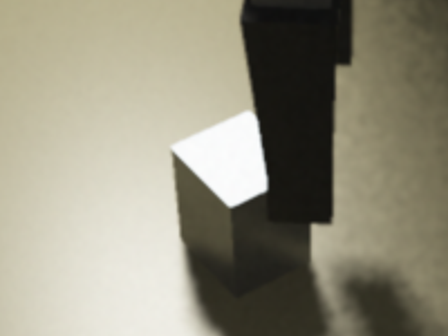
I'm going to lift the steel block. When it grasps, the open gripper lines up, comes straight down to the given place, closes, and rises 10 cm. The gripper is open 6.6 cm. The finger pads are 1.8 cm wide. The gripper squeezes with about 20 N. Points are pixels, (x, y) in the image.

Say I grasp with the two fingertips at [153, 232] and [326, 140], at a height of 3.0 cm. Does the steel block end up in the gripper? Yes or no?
Yes
